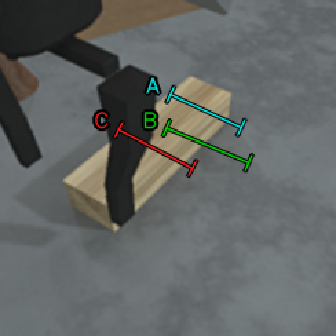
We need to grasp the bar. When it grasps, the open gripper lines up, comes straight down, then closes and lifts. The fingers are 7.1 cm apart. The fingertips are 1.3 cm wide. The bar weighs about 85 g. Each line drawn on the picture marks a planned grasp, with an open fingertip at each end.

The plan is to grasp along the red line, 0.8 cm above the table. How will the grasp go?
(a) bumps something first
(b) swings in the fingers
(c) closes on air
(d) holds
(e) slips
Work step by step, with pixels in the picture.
Open fingertips: (118, 129) and (192, 168)
Way in: clear.
The fingers overlap it by 1.7 cm from their tips.
Width at the pads: 3.8 cm
Once gripped, the pads press on it head-on.
Weight: about 85 g
Center of mass: (156, 146), 0.1 cm horizontally from the middle of where it's gripped
The pads can hold that.
Answer: d
